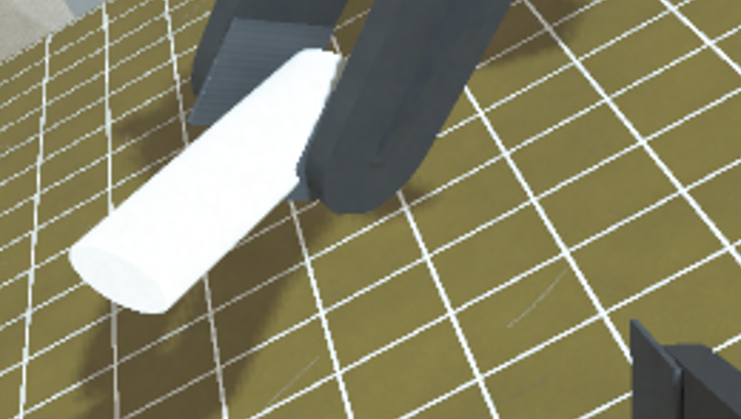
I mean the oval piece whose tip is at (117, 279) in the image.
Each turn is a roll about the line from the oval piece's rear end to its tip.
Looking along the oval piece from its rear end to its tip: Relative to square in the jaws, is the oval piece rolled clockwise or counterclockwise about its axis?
Clockwise

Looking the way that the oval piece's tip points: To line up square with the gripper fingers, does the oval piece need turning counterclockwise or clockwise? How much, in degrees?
Counterclockwise, 4°
